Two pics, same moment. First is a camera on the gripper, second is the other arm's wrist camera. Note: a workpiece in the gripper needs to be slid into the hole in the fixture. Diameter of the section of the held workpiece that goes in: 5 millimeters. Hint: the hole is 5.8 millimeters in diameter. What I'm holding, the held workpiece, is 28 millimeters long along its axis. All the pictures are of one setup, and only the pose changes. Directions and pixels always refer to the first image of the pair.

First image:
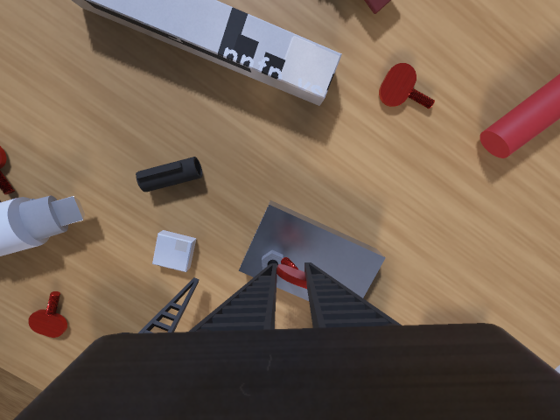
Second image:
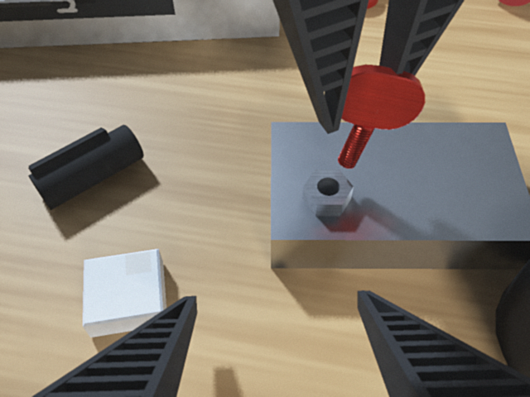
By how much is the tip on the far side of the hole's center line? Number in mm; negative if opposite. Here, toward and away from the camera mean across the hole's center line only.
-3
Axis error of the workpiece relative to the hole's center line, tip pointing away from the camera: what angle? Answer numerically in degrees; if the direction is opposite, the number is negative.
1
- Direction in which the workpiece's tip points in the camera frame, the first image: [-0.28, -0.17, 0.95]
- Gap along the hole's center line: 3 mm

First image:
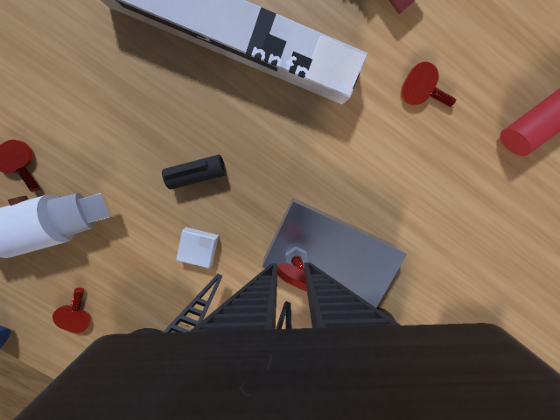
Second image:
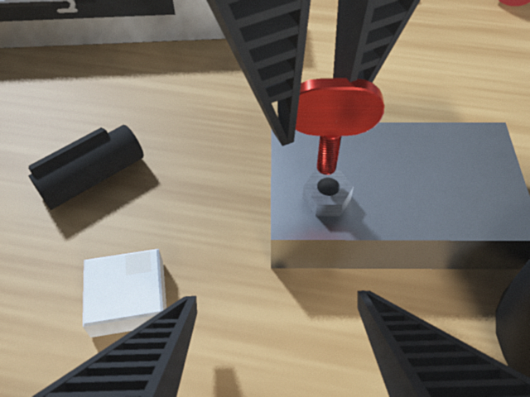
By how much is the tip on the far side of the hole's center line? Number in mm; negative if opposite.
-2
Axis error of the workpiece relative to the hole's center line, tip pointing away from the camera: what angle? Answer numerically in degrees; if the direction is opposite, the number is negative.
0
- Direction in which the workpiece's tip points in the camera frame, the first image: [0.00, -0.19, 0.98]
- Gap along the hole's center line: 5 mm
